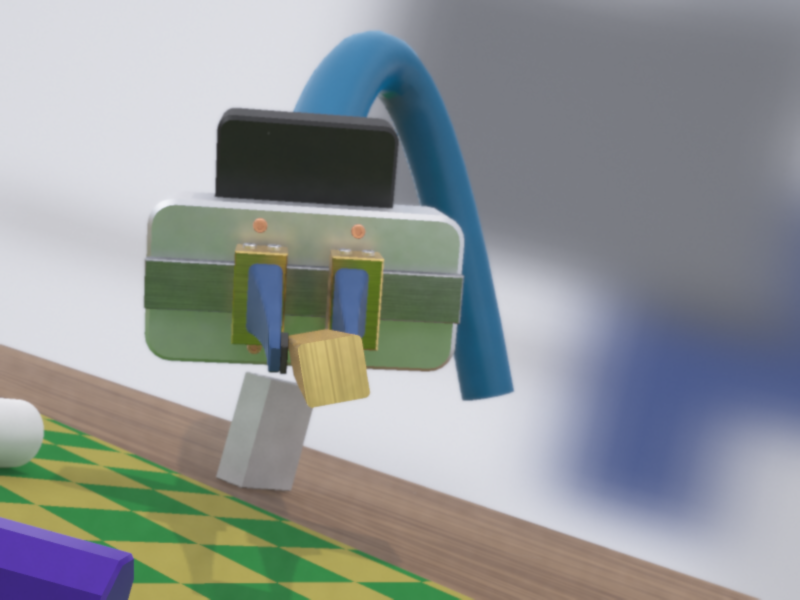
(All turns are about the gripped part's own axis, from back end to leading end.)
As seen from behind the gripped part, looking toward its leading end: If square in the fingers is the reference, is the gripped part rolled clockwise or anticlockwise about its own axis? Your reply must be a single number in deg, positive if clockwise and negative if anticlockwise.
12

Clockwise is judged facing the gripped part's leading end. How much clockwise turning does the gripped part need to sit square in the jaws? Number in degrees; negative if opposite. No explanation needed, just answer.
12

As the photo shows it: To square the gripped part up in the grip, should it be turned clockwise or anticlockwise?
Clockwise

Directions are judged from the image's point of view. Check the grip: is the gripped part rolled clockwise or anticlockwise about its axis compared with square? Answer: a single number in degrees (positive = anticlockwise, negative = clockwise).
12
